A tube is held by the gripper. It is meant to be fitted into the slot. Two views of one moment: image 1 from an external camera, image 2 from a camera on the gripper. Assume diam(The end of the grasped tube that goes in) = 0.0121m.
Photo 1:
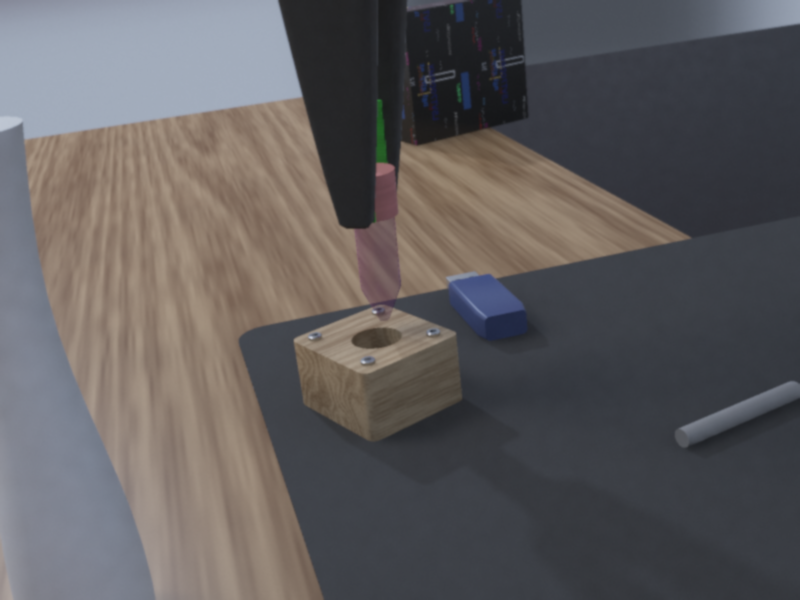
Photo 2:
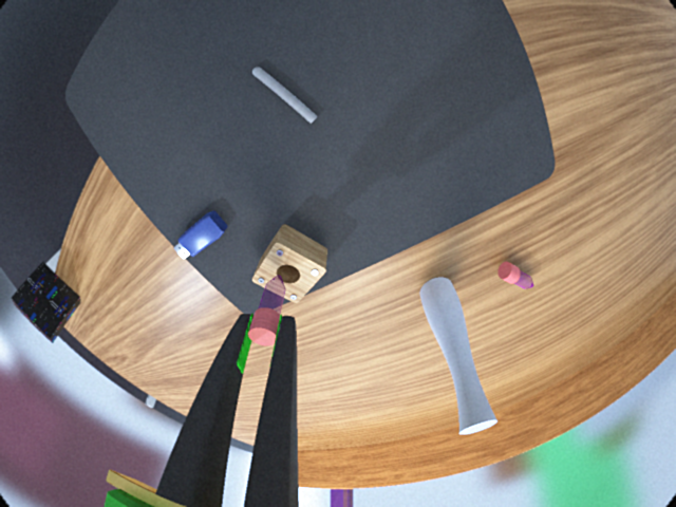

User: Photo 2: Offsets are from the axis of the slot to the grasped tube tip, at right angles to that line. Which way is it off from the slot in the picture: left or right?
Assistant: Left
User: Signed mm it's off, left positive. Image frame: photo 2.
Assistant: 5.3 mm
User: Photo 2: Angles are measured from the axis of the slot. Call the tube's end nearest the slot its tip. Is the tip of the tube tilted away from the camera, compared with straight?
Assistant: Yes
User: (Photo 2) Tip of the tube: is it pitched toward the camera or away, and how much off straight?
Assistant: Away, 2°
